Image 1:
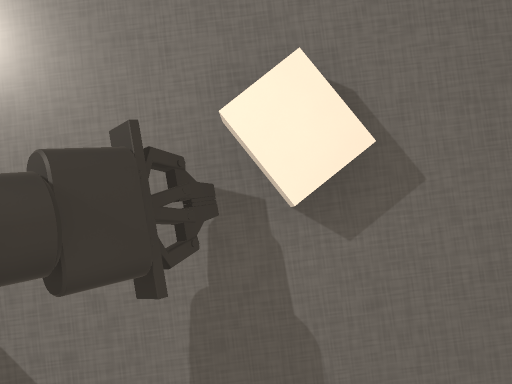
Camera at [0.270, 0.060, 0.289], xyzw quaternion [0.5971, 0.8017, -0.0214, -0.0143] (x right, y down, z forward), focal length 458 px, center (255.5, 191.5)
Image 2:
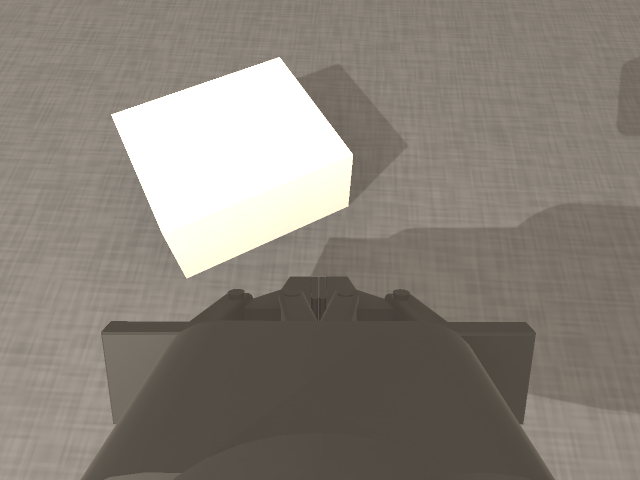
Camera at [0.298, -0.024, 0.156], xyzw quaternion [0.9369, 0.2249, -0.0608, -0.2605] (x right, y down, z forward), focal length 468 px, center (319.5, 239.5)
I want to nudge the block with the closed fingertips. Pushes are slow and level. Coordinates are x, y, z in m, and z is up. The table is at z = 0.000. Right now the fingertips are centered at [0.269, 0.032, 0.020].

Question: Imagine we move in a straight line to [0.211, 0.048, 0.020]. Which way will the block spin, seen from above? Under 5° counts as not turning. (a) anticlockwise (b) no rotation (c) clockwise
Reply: c

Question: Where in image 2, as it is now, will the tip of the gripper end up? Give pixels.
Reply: [196, 187]
